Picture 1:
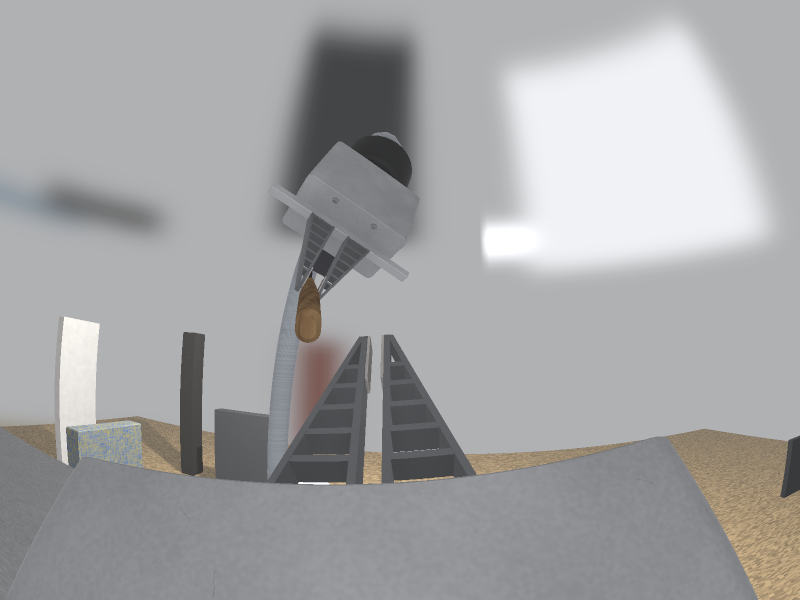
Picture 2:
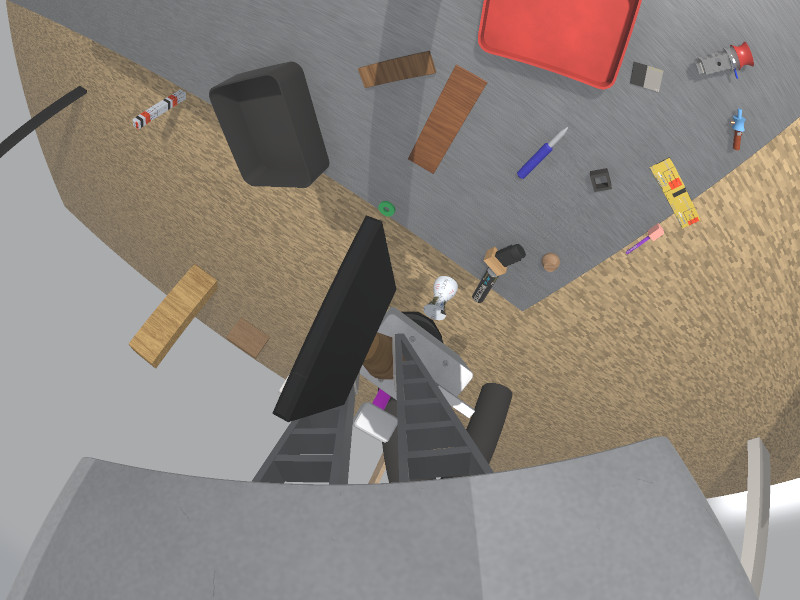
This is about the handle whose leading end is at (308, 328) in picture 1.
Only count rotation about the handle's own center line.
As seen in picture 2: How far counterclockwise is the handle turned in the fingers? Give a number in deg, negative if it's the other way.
-28
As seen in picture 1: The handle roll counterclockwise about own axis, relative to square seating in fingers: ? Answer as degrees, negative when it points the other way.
28
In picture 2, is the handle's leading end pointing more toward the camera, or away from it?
Away
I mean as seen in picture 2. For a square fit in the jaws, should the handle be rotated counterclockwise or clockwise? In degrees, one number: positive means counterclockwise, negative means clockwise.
28
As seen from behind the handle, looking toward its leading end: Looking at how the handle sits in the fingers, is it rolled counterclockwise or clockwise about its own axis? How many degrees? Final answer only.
Clockwise, 28 degrees
